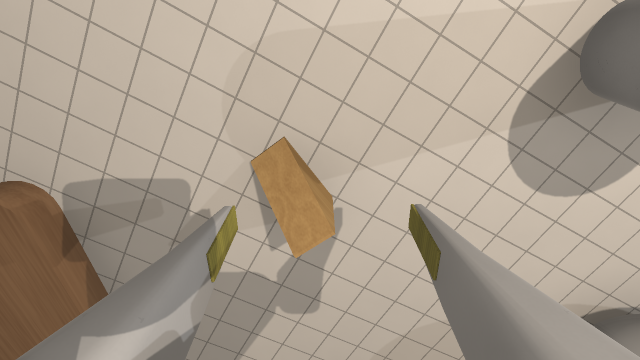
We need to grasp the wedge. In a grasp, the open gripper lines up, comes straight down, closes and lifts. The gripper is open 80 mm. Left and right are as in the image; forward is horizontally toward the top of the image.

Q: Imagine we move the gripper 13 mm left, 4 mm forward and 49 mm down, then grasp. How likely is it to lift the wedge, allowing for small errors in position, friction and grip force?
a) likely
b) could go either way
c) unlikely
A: c

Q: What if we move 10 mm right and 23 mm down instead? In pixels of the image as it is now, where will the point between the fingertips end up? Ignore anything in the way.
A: [341, 194]

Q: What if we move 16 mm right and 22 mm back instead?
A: [354, 256]
